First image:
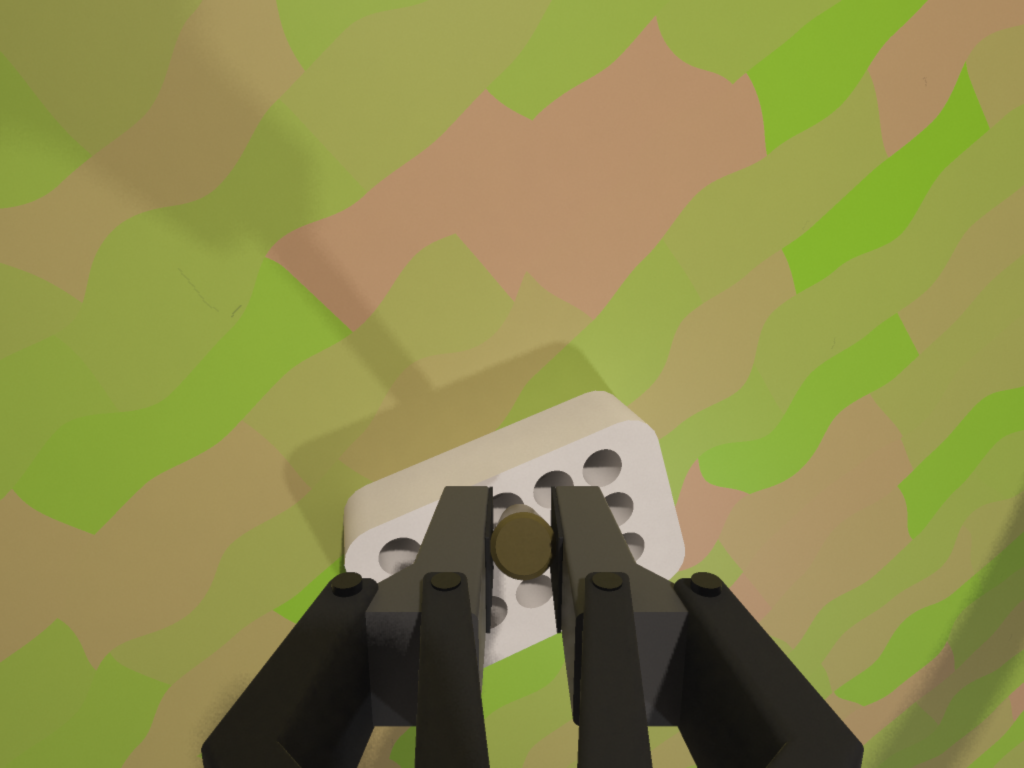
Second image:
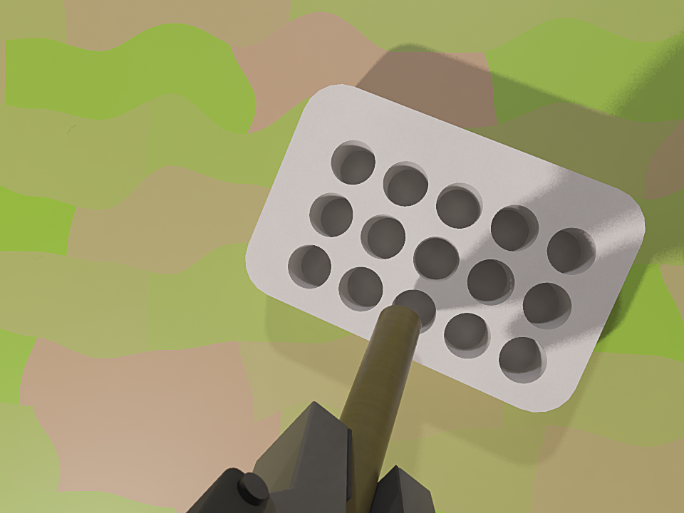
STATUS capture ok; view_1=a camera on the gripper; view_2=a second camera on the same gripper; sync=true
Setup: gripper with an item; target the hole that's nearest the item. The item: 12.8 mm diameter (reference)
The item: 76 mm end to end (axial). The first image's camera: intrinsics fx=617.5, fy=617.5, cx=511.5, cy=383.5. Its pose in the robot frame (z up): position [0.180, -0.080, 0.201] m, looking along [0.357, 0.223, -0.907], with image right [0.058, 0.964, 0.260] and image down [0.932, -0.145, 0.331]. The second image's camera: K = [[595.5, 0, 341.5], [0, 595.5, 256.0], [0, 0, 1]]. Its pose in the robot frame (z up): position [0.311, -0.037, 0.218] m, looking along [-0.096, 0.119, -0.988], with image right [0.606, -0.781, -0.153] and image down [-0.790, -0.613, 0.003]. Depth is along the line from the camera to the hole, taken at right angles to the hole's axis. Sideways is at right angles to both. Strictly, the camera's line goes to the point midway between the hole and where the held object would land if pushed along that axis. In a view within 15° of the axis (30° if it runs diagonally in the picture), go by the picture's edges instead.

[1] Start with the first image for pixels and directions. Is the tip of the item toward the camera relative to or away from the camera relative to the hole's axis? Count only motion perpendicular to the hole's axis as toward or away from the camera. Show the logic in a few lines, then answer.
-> Tip at (519, 524), hole at (503, 511)
Gap along the axis ≈ 13.4 mm
Pushed straight in, it lands at (508, 502)
Its miss has a component of 5.5 px toward the camera
Scale that way ≈ 2.53 px/mm
Offset = 5.5 / 2.53 = 2.2 mm
So: Toward
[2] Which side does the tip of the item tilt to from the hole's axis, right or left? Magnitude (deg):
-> Right, 1°
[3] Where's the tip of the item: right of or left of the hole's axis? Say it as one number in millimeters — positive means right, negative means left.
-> 2.7
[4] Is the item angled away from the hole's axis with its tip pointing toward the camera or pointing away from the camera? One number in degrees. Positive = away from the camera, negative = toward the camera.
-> 33
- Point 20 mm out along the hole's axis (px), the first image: (520, 545)
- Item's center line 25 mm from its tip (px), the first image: (520, 529)
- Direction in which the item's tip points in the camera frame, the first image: [0.00, 0.17, 0.99]
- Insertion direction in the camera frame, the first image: [-0.26, -0.33, 0.91]
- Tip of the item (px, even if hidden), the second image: (400, 320)
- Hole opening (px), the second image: (413, 312)
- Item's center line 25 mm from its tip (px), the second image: (381, 379)
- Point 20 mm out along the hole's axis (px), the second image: (410, 318)
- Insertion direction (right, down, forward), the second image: [0.15, 0.00, 0.99]
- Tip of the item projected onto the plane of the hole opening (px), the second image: (403, 315)
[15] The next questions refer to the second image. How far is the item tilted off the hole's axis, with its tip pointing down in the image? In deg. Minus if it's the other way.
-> -32
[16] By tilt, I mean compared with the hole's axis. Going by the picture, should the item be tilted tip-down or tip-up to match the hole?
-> tip-down
